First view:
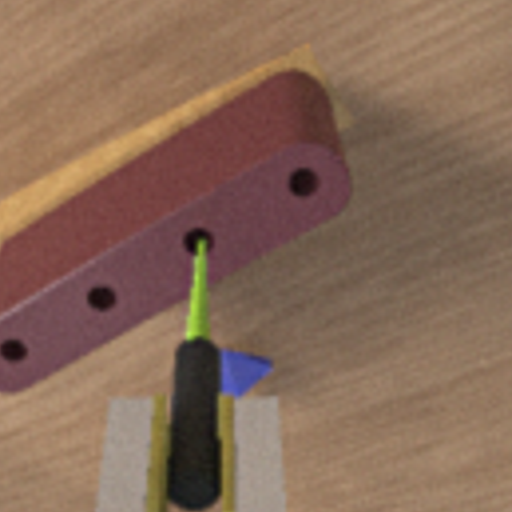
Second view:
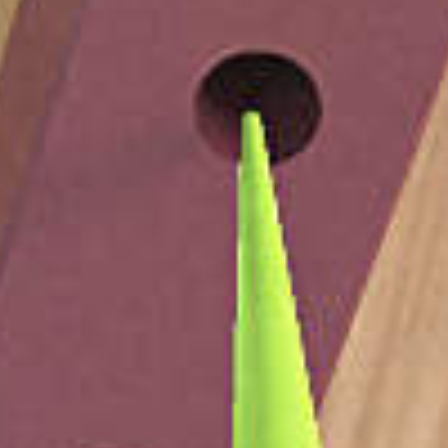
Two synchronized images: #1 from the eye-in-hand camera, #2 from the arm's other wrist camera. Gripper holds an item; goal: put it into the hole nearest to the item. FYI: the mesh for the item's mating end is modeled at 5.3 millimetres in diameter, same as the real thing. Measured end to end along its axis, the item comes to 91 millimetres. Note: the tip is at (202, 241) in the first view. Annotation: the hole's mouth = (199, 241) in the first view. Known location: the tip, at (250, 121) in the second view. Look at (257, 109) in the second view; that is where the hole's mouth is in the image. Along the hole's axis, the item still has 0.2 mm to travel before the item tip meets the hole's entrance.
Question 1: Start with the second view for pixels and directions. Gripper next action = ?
It's lined up and straight, so guide it straight in.
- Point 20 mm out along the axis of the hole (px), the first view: (197, 285)
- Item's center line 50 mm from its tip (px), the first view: (197, 356)
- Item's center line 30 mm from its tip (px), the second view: (269, 368)
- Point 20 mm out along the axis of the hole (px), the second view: (260, 258)
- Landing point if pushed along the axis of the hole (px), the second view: (250, 119)
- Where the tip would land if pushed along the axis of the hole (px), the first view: (202, 240)
